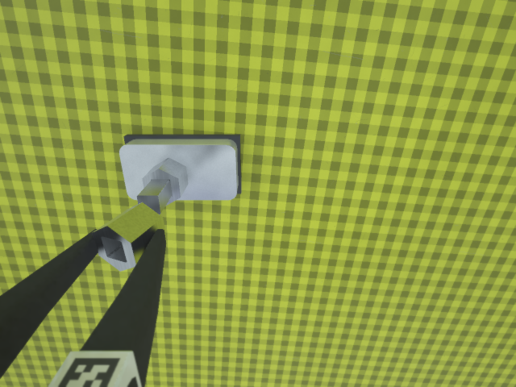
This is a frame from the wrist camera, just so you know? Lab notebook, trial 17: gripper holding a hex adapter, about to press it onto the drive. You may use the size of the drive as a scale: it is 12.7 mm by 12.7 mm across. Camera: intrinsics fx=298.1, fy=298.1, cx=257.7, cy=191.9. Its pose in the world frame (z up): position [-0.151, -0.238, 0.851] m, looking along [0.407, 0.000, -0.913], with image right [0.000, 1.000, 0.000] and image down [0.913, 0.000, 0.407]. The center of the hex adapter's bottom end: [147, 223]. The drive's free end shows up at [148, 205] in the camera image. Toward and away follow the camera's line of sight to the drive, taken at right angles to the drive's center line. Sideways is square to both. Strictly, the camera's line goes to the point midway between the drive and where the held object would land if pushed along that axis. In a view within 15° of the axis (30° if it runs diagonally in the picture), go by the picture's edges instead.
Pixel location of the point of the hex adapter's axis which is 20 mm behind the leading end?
[120, 244]
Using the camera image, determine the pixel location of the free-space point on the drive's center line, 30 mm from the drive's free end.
[129, 231]
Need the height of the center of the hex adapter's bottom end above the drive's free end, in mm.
14 mm
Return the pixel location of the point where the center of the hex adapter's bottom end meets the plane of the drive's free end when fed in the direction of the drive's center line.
[155, 211]
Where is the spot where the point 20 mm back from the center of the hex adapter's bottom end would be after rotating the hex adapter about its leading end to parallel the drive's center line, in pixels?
[133, 243]
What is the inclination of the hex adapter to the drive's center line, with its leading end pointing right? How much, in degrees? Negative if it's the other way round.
14
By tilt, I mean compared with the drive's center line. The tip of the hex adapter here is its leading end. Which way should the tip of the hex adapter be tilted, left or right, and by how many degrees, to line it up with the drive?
Left, 14 degrees
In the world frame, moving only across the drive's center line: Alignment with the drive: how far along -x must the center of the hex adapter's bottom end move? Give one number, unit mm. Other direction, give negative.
5
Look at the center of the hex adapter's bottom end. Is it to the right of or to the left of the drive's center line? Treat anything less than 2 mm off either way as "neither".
right
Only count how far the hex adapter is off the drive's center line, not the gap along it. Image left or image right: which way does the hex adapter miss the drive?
Image right
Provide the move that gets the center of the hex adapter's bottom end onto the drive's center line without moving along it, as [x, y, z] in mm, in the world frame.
[-4.6, -3.1, 0.0]
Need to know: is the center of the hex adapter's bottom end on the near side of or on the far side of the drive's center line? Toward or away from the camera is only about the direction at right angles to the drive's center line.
far side
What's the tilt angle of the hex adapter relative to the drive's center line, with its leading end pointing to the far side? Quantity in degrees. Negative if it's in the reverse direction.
-16
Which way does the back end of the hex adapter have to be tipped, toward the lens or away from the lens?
Toward the lens
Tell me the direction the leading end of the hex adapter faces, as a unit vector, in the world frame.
[-0.05, 0.35, -0.93]
